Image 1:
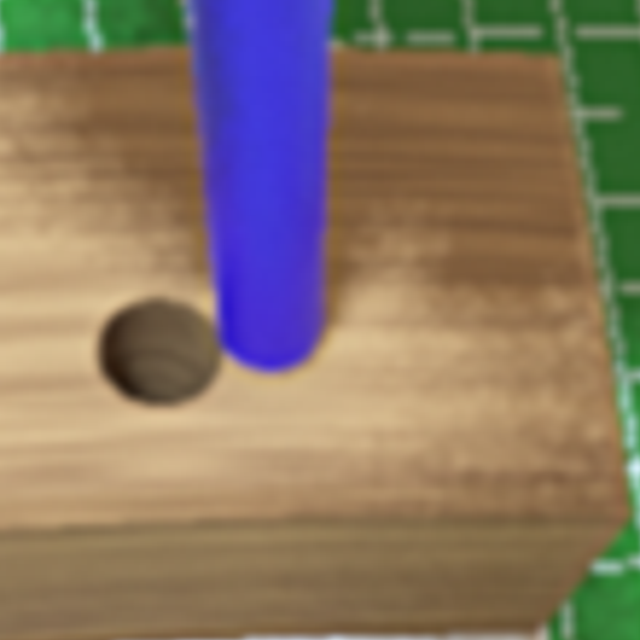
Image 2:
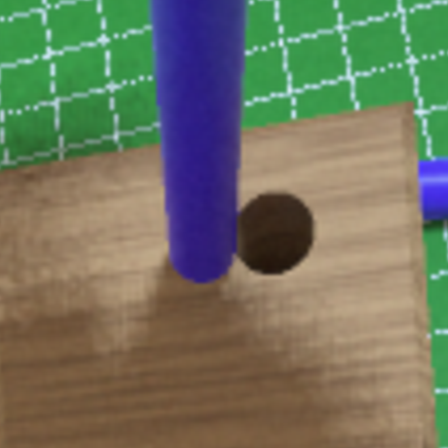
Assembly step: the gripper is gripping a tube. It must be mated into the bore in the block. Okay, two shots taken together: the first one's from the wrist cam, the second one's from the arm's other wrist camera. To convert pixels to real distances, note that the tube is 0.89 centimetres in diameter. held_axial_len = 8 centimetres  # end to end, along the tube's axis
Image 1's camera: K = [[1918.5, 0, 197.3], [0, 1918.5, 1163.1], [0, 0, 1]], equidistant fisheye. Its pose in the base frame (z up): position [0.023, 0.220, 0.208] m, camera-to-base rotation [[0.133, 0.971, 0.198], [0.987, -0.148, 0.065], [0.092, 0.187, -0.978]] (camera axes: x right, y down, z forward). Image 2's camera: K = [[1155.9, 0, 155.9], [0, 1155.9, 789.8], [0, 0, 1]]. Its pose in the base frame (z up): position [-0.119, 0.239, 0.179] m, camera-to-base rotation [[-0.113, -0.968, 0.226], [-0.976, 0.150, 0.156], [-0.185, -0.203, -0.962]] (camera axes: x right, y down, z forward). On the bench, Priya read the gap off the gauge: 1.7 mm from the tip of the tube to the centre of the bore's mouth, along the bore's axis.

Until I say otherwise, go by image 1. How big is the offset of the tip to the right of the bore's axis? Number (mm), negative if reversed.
+8.8

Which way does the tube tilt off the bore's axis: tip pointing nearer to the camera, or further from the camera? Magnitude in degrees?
Further, 4 deg

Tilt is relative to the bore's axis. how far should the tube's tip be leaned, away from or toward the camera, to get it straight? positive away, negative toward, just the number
-4°

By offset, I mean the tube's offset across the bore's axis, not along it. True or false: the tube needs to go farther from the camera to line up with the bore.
False

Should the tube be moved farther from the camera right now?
No
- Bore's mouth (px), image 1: (159, 351)
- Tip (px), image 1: (269, 325)
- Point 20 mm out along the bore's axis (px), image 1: (175, 236)
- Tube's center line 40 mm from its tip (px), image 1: (261, 77)
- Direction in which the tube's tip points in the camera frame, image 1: [0.05, 0.01, 1.00]
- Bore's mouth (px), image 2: (273, 233)
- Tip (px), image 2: (202, 249)
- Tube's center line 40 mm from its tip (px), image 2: (199, 54)
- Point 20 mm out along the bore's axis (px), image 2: (260, 156)
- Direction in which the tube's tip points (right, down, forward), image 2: [0.05, 0.01, 1.00]
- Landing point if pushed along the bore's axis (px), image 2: (204, 254)
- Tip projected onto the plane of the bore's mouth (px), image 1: (267, 334)
